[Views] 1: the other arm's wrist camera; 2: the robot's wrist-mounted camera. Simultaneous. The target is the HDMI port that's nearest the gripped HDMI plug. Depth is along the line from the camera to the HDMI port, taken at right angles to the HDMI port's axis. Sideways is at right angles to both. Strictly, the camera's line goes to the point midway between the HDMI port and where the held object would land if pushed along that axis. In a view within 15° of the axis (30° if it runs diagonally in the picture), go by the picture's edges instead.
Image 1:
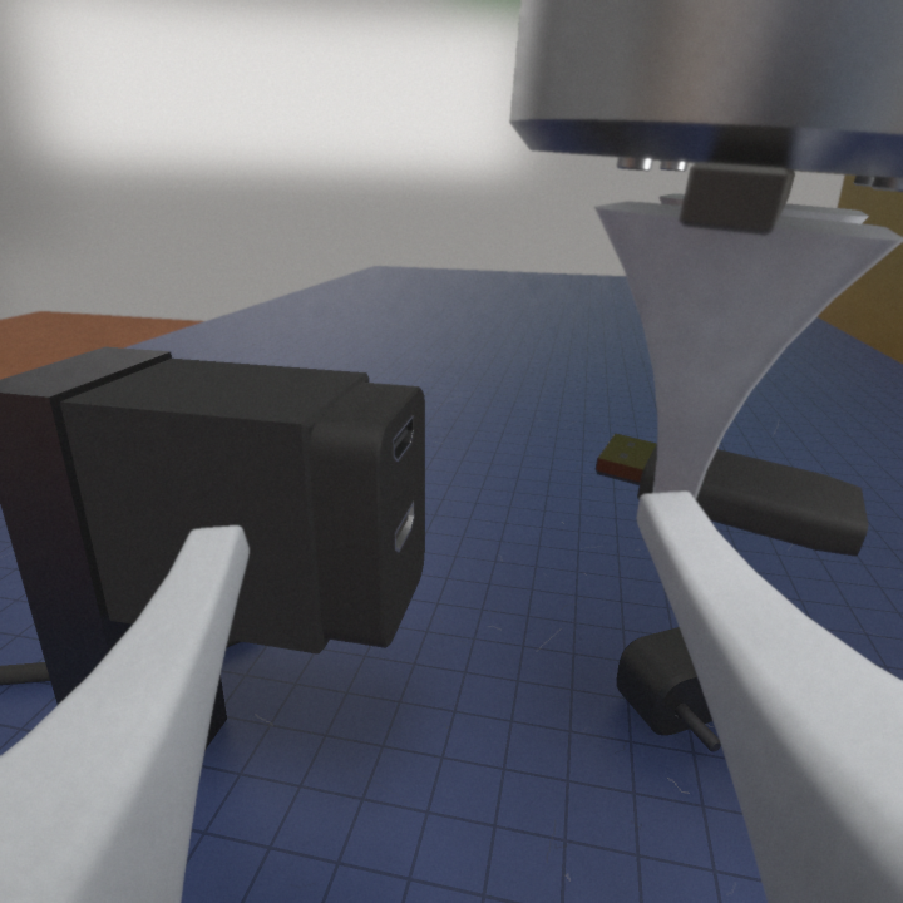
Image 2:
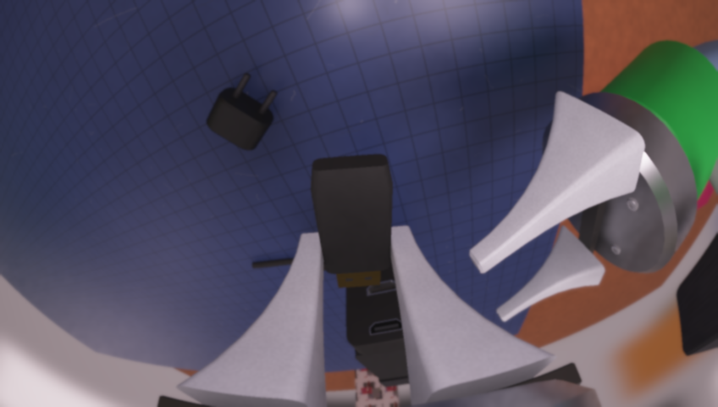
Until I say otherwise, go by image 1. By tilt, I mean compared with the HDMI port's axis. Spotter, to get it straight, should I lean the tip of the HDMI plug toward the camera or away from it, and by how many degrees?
Toward the camera, 12°

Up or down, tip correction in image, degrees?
Down 9°

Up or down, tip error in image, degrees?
Up 9°

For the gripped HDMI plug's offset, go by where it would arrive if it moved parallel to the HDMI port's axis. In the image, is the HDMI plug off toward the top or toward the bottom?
Top

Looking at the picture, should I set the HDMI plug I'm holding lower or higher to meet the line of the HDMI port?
lower
